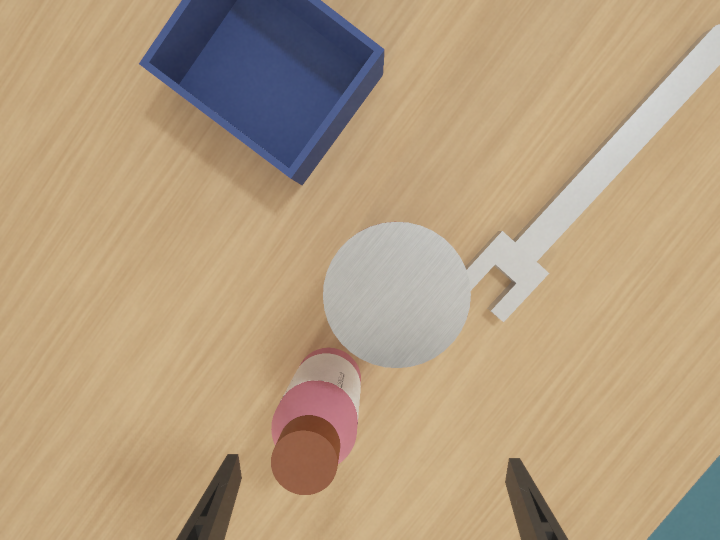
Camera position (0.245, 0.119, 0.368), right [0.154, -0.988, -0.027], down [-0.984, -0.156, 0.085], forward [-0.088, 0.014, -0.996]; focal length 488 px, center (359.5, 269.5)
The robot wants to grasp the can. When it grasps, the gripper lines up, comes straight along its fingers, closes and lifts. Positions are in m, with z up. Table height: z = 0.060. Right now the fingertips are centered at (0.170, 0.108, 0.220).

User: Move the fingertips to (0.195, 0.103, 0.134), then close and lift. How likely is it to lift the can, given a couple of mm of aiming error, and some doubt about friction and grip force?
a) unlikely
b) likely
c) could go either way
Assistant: a
